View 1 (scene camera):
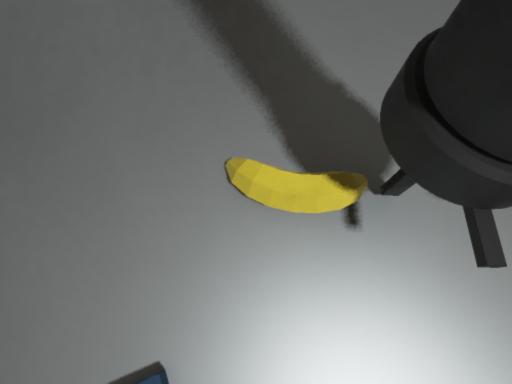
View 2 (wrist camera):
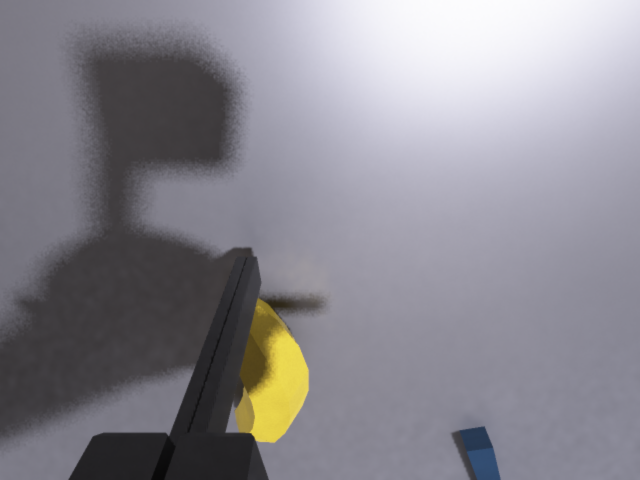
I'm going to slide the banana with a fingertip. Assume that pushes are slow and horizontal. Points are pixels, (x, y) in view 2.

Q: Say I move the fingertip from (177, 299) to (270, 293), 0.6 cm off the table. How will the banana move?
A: It slides, and turns clockwise by about 20° (seen from above).
